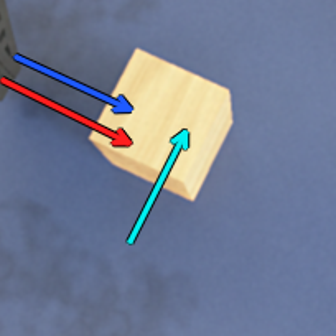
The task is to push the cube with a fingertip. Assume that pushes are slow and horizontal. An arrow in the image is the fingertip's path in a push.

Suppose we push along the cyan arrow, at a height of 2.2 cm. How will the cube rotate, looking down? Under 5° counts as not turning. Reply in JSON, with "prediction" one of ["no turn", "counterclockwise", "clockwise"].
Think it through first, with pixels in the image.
The push goes from [130, 241] to [185, 132].
In the image, it goes mostly up.
The center of mass is at [166, 129]. Projected to the push's height, it's at [162, 121].
The push's line passes right of the center of mass.
Pushing up, right of the center of mass, turns it counterclockwise.
Answer: {"prediction": "counterclockwise"}
